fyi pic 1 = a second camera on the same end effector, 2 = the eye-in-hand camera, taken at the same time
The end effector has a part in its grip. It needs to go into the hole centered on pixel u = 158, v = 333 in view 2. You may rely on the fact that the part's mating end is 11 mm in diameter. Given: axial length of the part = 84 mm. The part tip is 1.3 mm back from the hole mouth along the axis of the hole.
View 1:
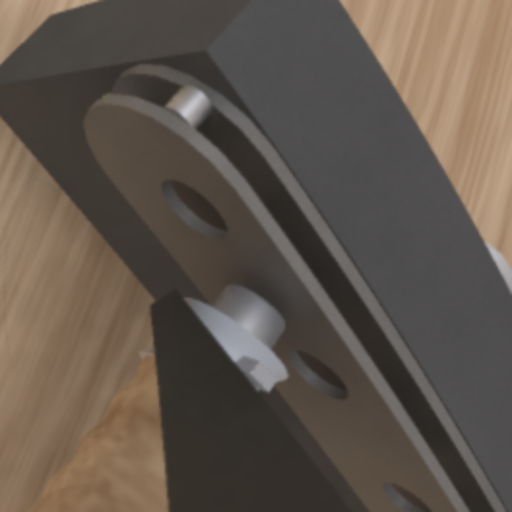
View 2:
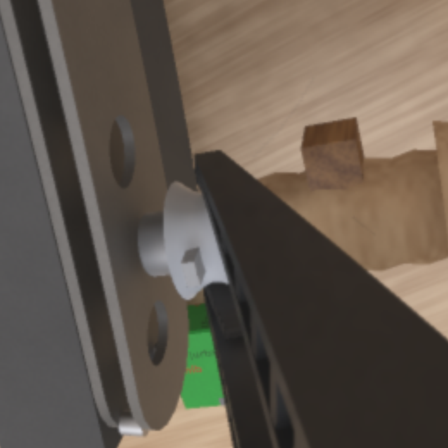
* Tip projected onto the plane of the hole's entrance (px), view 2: (141,244)
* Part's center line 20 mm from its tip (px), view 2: (261,230)
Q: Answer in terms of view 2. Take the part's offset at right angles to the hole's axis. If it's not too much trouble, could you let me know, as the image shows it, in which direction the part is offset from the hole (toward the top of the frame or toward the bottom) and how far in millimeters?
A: Toward the top of the frame, 15.7 mm
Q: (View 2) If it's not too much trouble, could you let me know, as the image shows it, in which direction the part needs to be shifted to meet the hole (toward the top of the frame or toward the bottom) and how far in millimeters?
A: Toward the bottom of the frame, 15.7 mm
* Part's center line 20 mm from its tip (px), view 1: (178,413)
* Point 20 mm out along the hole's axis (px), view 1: (104,313)
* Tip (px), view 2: (148,244)
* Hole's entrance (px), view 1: (194,210)
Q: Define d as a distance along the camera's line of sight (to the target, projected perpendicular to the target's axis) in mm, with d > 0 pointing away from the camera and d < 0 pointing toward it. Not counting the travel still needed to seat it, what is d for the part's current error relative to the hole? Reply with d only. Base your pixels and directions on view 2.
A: -10.3
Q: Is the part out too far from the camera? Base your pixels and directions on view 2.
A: No
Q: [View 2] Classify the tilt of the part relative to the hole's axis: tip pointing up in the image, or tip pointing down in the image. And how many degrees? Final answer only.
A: 6° down
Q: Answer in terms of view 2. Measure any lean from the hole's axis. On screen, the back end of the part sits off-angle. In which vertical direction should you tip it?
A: Down
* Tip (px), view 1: (256,305)
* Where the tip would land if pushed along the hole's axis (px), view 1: (261,299)
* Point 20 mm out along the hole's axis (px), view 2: (265,335)
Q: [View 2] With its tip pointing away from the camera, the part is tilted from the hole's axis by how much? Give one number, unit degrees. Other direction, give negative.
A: 2
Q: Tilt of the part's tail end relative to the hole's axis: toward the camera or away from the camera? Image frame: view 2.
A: Toward
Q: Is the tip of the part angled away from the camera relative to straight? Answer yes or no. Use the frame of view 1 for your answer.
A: no
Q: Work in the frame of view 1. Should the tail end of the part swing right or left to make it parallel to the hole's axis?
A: Left
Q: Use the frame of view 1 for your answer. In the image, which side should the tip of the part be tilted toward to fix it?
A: Right
